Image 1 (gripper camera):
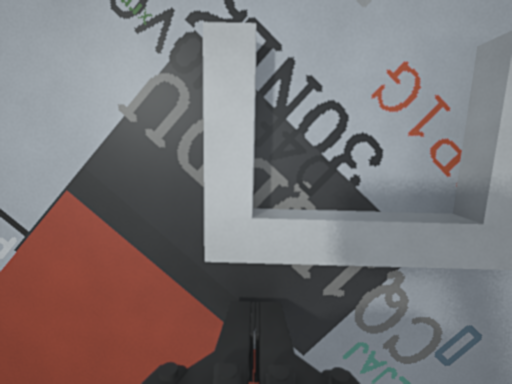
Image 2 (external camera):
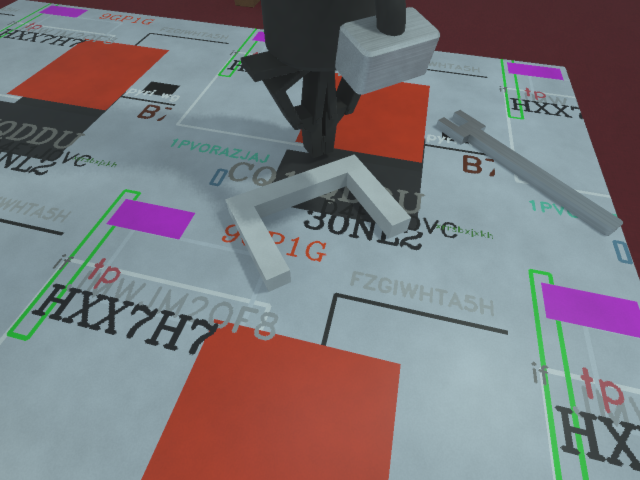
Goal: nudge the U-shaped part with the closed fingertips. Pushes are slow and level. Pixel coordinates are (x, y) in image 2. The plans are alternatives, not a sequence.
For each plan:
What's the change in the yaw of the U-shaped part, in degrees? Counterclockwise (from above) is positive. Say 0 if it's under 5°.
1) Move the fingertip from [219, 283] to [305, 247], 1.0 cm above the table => 17
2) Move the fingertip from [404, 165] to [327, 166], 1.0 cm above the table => 15
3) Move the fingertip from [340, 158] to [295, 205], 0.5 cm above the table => 0
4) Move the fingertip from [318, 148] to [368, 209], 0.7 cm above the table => -39
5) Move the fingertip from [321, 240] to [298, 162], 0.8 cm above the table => 0
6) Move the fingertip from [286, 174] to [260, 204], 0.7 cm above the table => 13
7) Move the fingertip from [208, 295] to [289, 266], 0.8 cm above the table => 13
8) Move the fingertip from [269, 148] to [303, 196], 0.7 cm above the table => 0
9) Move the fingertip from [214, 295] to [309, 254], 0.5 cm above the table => 19
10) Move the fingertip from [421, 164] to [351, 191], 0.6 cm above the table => 0
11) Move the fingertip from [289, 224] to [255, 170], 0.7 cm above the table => -22
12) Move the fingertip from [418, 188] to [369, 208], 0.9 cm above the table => -6
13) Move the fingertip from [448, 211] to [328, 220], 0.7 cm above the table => -11
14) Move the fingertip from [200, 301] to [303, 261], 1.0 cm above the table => 17
